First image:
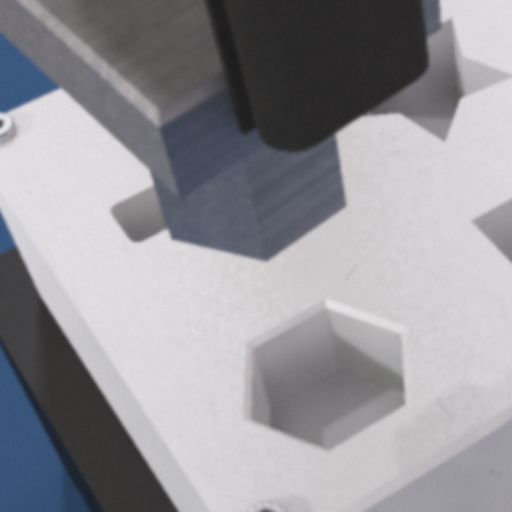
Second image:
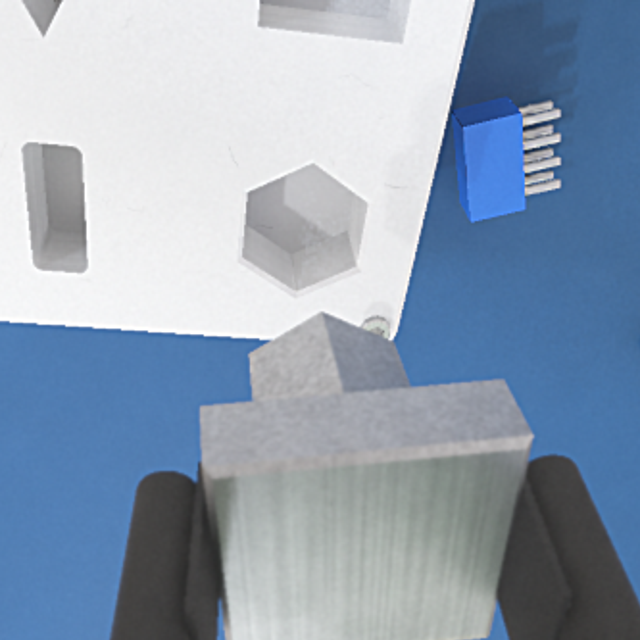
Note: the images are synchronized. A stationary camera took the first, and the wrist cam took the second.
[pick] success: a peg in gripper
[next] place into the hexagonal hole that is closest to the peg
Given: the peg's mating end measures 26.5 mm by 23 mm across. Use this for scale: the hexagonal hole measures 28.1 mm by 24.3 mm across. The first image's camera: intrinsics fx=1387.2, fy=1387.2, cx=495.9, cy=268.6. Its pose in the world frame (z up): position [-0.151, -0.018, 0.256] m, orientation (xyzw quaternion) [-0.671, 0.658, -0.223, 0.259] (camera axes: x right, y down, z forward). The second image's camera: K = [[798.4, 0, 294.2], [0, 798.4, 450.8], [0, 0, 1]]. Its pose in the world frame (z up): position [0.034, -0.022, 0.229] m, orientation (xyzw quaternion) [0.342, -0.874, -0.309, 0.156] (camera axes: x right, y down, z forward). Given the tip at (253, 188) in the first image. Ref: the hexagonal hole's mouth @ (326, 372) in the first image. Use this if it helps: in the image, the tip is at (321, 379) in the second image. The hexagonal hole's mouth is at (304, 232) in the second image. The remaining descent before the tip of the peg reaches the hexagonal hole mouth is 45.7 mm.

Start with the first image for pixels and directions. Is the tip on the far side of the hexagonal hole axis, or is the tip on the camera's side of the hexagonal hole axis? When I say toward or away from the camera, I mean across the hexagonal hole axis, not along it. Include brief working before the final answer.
The first image: tip at (253, 188), hexagonal hole at (326, 372)
The second image: tip at (321, 379), hexagonal hole at (304, 232)
Let g be the gap along the axis, d the offset away from the first image's camera, and s the offset to the right in the first image
s ≈ -4.0 mm
In the first image it looks 26.1 mm out along the axis: 0.6 g + 0.8 d + 0.01 s = 26.1
In the second image it looks 23.3 mm out along the axis: 0.43 g - 0.52 d - 0.74 s = 23.3
Solving: g = 45.5 mm, d = -1.5 mm
=> camera's side
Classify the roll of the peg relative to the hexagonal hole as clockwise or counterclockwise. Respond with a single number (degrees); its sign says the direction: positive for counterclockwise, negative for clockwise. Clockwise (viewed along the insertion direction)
+8
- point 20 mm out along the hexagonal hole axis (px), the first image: (308, 293)
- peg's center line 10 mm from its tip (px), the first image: (241, 136)
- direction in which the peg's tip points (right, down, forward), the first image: [0.01, 0.61, 0.79]
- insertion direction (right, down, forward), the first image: [0.04, 0.64, 0.77]
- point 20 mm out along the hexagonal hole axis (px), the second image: (312, 280)
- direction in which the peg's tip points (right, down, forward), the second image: [-0.11, -0.65, 0.75]
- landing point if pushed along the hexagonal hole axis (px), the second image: (302, 252)
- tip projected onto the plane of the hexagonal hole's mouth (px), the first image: (304, 386)
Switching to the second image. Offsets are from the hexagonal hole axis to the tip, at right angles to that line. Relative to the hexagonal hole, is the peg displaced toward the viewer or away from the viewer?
Away from the viewer
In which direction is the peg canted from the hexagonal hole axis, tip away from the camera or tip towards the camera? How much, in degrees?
1° towards
